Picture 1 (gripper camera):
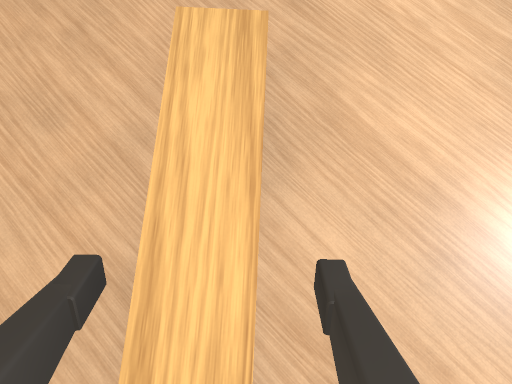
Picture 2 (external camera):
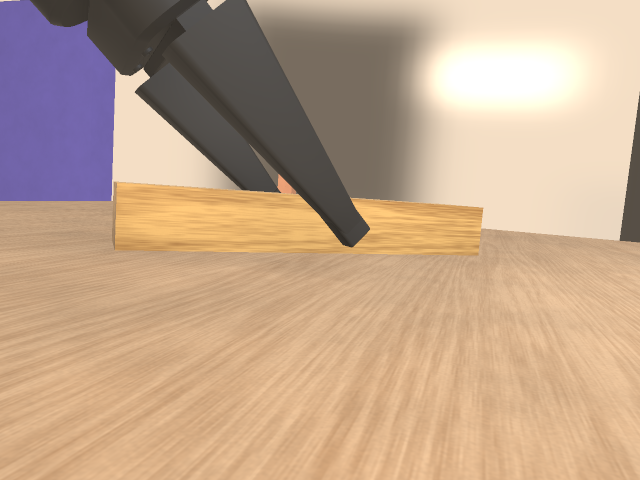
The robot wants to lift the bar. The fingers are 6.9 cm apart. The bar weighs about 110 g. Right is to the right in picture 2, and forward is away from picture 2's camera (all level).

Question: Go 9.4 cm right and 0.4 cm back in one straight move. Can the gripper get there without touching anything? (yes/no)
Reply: no
